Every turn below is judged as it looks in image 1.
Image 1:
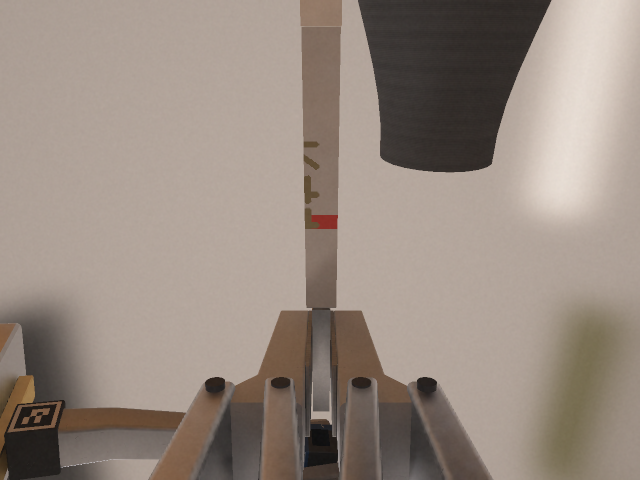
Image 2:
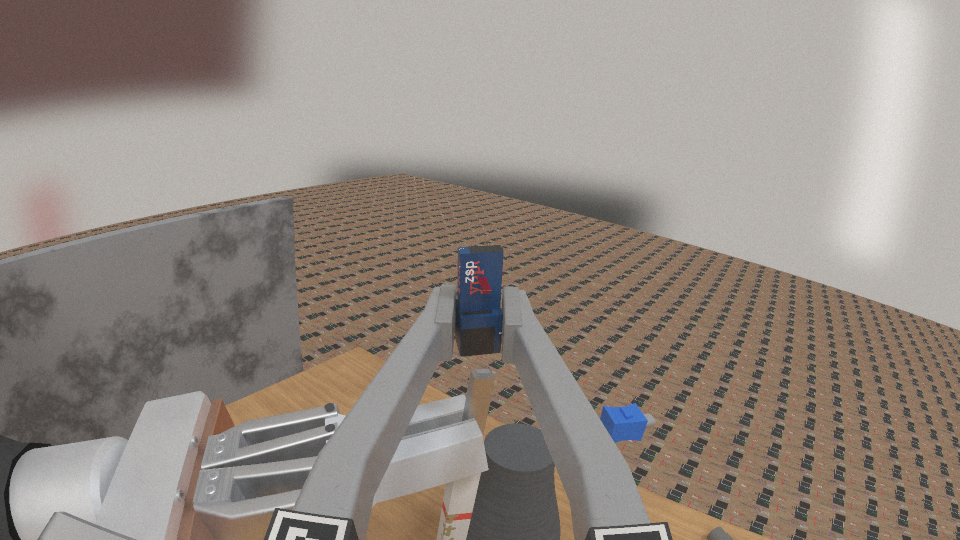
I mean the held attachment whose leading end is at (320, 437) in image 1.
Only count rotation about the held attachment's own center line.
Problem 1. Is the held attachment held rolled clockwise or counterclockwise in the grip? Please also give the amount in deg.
13° clockwise

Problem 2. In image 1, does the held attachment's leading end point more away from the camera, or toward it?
toward

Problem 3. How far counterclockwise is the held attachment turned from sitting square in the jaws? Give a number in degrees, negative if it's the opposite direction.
-13

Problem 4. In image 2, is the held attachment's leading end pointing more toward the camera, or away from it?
away
